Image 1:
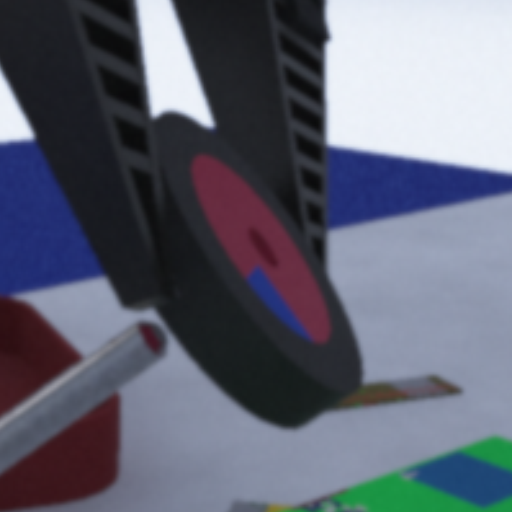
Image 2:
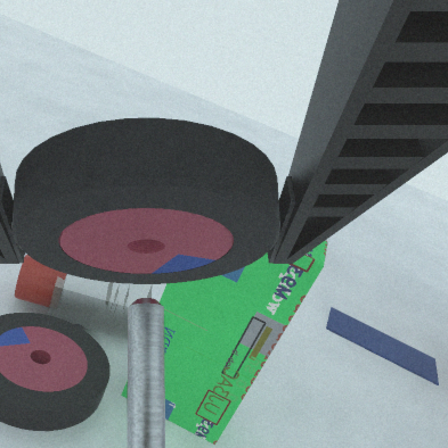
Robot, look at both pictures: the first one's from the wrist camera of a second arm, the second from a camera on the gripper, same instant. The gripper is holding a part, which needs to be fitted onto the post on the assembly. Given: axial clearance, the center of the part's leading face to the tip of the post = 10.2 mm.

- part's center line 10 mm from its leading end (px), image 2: (146, 198)
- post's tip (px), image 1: (159, 332)
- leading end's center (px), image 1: (207, 286)
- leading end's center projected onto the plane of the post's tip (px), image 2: (146, 298)
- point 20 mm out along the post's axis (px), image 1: (264, 258)

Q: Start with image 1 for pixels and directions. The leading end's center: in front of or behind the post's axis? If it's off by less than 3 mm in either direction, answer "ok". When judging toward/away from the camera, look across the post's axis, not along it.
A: ok

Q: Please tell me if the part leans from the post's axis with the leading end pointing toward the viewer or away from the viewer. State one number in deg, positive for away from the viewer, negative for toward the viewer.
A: 0.0
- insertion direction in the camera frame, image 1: [-0.79, 0.57, 0.23]
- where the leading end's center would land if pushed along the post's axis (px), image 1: (154, 323)
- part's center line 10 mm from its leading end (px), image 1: (260, 248)

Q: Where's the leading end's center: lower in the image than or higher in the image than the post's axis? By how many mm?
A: higher, 1.5 mm
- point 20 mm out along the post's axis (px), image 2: (146, 202)
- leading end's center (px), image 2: (146, 246)
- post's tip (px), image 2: (146, 300)

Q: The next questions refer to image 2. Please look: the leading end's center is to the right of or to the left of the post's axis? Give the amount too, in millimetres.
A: 0.0 mm

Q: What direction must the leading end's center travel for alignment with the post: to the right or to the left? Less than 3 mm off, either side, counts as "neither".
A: neither
